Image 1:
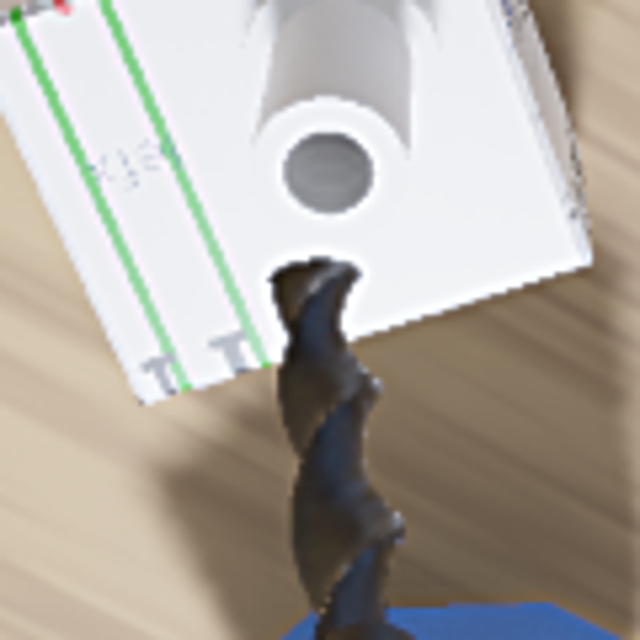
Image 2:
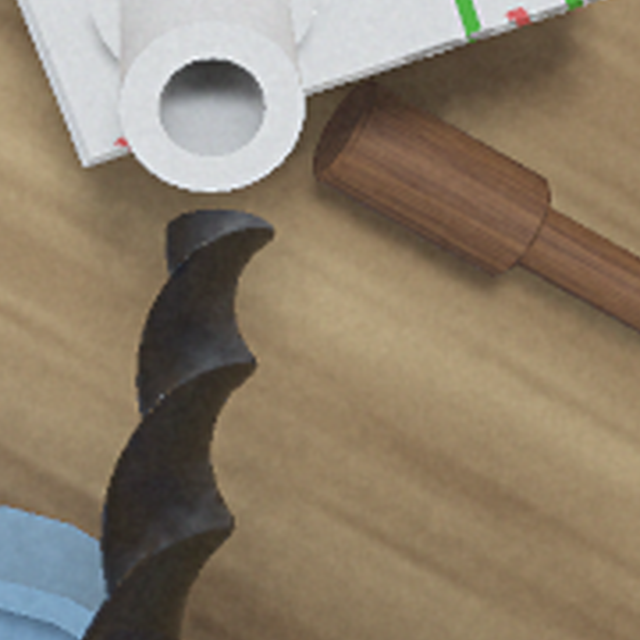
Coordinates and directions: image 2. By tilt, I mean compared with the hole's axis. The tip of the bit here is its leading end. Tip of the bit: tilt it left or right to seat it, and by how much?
Left by 6°

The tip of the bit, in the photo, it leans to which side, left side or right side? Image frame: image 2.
right

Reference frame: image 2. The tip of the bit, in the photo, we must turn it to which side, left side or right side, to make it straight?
left
